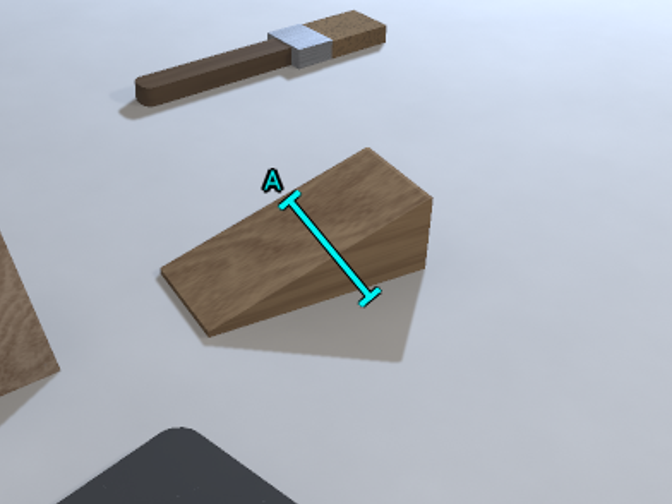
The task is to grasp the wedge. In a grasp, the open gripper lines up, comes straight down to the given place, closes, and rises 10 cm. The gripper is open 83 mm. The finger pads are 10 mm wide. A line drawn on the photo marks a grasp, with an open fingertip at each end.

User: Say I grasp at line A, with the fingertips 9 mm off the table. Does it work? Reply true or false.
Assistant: true
